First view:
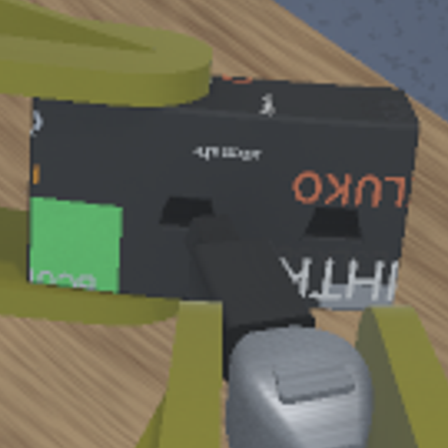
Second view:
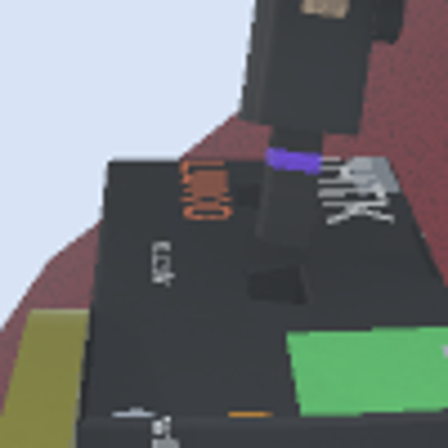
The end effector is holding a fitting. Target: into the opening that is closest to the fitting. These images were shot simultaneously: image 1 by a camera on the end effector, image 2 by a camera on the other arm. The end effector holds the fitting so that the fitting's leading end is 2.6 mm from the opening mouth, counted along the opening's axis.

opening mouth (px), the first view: (188, 213)
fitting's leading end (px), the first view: (209, 226)
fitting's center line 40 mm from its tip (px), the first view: (312, 437)
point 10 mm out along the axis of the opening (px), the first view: (185, 247)
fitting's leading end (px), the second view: (279, 241)
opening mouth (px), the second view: (277, 282)
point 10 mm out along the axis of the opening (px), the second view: (280, 173)
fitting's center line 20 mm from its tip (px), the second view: (313, 10)
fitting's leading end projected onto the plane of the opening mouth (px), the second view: (278, 268)
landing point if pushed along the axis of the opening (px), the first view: (209, 217)

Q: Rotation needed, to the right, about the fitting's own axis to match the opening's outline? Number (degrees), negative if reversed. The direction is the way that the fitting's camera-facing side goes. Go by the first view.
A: 2

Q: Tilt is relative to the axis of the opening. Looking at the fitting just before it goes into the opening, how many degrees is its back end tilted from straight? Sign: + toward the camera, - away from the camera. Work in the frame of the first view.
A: -9°

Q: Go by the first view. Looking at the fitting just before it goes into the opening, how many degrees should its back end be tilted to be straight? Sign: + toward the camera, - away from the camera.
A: +9°

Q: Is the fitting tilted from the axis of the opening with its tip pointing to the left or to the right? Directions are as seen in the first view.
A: left

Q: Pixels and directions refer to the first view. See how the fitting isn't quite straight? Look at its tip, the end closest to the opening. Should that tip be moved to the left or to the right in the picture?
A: Right

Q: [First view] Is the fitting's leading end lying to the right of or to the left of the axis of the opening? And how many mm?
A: right, 2.8 mm

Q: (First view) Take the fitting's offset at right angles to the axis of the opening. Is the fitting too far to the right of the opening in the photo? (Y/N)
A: Y

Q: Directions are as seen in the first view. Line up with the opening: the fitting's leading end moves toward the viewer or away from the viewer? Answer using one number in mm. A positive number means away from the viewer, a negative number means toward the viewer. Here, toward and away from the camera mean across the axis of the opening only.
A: -0.3
